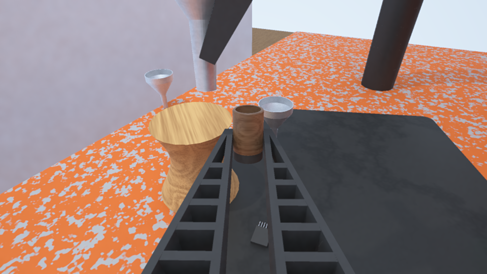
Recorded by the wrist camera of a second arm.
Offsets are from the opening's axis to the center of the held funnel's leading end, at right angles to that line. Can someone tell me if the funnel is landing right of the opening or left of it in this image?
It's landing left of it.
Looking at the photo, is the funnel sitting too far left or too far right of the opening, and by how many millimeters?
Too far left, 17.6 mm
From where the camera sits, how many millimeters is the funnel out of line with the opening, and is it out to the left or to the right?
17.6 mm, to the left
